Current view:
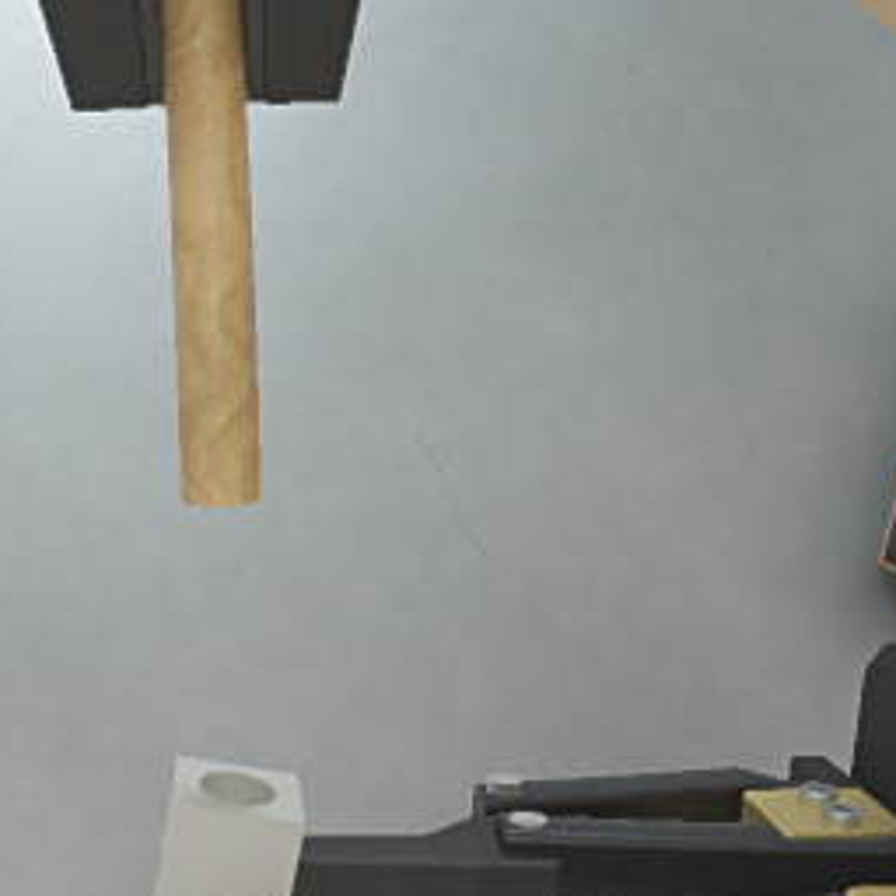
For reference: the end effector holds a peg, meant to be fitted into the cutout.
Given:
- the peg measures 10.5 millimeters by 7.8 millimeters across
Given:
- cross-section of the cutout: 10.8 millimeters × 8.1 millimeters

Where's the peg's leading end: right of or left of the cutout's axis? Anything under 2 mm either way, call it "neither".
Left
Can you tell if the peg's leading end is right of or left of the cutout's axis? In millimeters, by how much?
Left, 6.6 mm
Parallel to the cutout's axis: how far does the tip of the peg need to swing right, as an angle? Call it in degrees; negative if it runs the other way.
-10
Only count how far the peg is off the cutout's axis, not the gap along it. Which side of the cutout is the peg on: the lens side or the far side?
the lens side
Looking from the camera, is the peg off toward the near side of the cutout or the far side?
Near side
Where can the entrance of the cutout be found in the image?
(238, 788)
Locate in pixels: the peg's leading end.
(221, 497)
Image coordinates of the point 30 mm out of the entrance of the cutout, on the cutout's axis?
(288, 501)
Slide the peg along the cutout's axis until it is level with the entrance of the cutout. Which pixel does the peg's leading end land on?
(172, 787)
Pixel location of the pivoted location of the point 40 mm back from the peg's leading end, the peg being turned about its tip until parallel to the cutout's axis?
(281, 88)
